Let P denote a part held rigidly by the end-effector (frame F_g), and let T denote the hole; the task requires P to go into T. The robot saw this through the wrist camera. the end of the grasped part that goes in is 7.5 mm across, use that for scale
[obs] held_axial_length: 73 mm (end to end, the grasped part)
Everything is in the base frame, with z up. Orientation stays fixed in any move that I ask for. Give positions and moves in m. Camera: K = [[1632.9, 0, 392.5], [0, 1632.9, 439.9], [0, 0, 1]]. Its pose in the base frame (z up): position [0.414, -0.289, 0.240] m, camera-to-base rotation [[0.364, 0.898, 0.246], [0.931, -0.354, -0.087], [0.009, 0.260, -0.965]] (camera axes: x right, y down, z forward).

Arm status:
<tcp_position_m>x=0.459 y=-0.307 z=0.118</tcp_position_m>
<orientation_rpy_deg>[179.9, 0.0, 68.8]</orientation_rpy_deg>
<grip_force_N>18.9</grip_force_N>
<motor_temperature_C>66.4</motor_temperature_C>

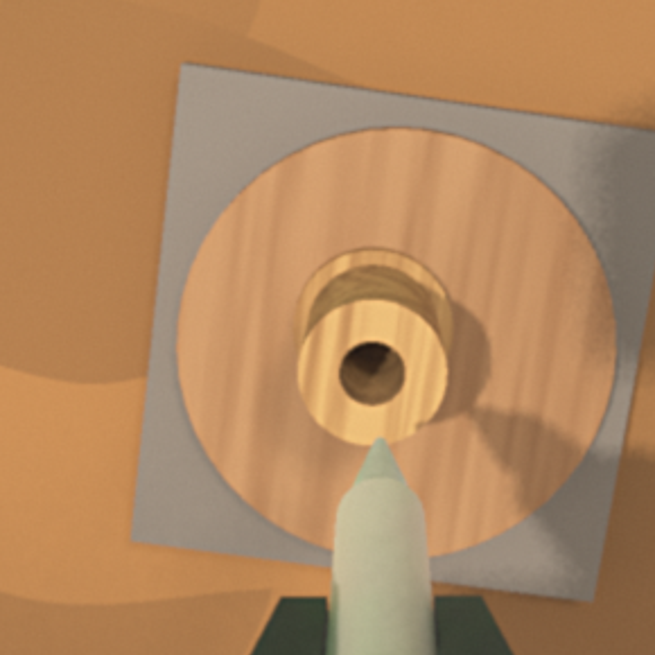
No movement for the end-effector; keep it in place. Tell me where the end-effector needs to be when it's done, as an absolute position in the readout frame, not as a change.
x=0.459 y=-0.307 z=0.118
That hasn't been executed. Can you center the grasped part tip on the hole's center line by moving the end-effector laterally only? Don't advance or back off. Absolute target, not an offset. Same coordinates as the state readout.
x=0.455 y=-0.307 z=0.118
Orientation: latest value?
[179.9, 0.0, 68.8]
